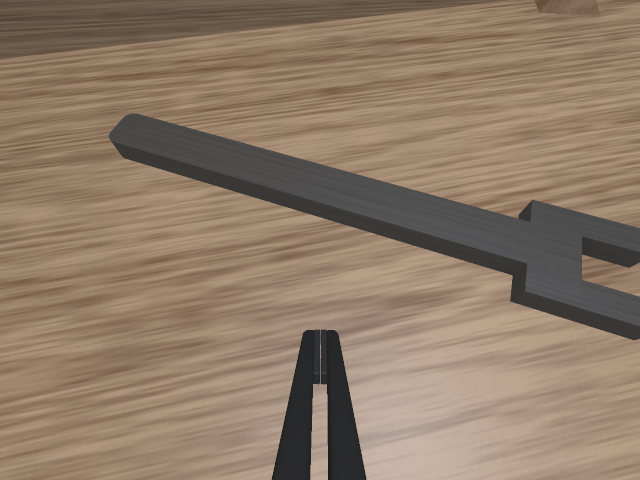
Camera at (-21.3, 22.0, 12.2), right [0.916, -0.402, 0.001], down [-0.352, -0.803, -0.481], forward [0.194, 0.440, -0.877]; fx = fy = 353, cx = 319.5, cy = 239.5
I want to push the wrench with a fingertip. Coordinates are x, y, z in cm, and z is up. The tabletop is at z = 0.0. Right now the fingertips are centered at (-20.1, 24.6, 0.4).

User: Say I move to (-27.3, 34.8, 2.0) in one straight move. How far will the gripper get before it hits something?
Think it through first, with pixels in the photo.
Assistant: Path of the gripper's tip: (320, 334) to (40, 154)
Height above the table: 0.4 cm to 2.0 cm
Nothing is in the way.
Answer: All the way

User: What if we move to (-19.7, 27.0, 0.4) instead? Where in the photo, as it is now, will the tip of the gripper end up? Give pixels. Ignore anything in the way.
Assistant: (304, 269)
